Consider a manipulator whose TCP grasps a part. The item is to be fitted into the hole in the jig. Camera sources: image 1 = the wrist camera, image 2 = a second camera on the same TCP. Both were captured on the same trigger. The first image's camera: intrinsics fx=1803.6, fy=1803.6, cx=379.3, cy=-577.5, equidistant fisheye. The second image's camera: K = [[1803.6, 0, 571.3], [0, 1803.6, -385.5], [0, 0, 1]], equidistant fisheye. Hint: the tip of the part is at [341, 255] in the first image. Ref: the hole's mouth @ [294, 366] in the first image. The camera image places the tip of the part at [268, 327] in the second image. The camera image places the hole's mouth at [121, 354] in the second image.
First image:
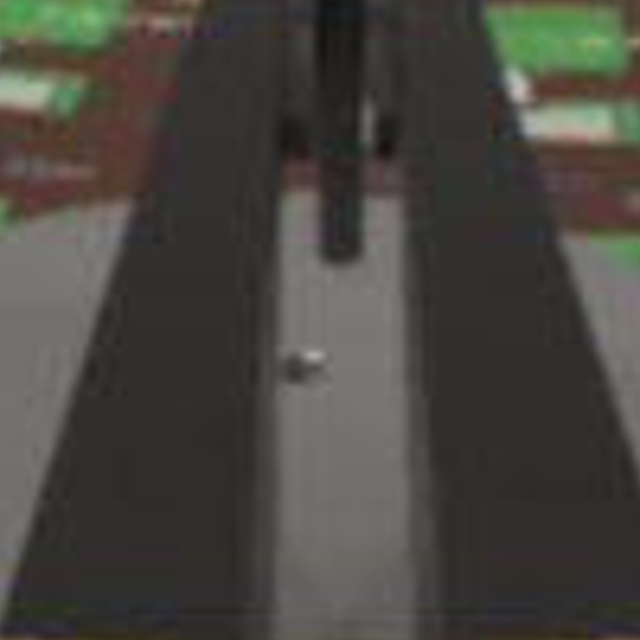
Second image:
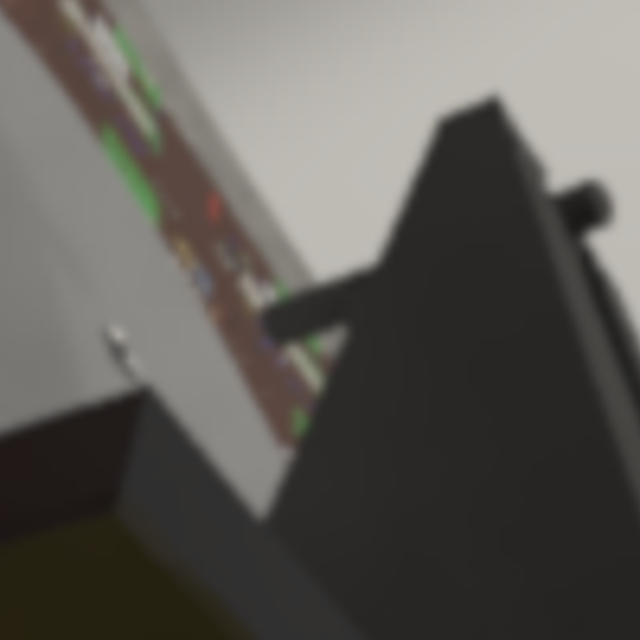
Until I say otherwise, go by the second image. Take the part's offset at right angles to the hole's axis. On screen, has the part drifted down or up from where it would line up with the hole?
Down

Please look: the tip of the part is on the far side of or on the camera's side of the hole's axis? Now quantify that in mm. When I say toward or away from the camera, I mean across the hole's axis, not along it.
Far side, 2 mm

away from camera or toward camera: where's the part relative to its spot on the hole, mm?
away from camera, 2 mm
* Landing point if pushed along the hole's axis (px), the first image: [339, 368]
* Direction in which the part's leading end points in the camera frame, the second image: [-0.90, 0.42, 0.11]
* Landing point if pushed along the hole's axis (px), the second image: [146, 388]

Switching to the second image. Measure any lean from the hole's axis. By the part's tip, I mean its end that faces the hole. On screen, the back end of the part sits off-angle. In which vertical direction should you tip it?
Up

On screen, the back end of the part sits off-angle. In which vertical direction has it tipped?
Down
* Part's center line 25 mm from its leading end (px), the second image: [549, 222]
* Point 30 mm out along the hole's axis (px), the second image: [448, 186]
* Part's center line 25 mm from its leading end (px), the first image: [339, 21]
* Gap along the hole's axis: 11 mm
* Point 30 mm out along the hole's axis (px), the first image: [296, 56]

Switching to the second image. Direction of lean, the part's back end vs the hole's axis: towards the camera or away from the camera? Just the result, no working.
Towards
